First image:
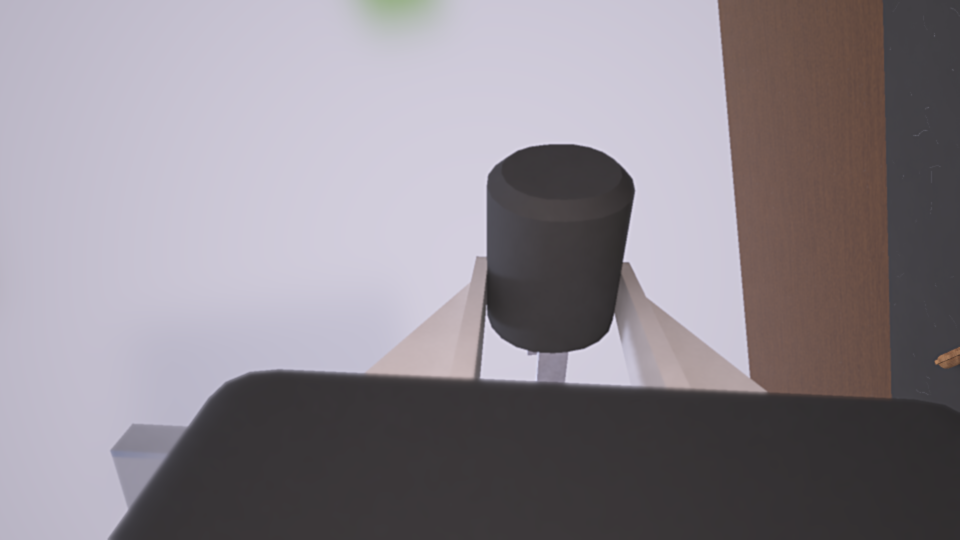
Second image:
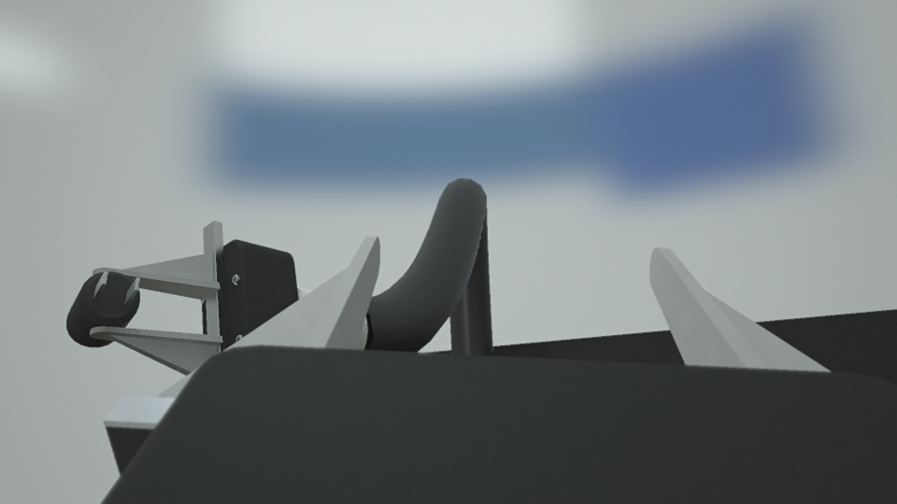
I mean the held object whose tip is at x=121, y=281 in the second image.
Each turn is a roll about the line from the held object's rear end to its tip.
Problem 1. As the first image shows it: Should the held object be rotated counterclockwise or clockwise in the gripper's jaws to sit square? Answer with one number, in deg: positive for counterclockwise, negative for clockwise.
-8
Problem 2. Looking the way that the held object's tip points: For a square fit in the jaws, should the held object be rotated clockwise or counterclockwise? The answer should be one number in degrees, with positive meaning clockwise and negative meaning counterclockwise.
8
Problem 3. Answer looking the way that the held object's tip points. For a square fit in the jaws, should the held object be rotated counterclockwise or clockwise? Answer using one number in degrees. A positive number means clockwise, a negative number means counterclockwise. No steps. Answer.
8
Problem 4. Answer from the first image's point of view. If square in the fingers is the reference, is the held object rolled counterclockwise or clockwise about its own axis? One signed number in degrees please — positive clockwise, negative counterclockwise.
-8
